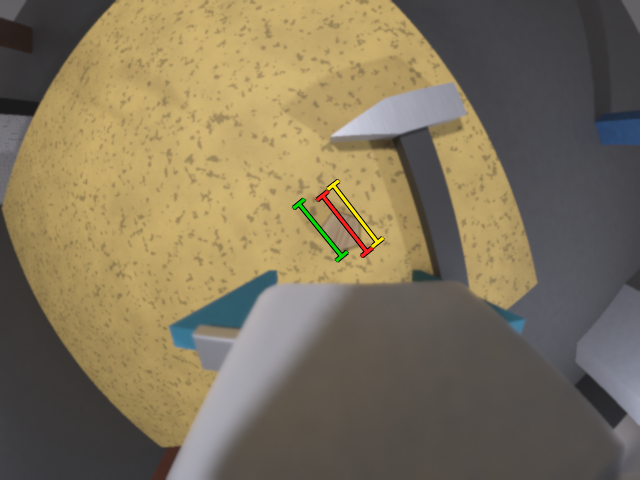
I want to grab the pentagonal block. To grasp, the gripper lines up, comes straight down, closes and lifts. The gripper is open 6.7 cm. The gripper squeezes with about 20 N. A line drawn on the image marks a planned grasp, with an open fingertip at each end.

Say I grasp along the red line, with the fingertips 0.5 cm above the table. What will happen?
It's held firmly, and lifts cleanly.
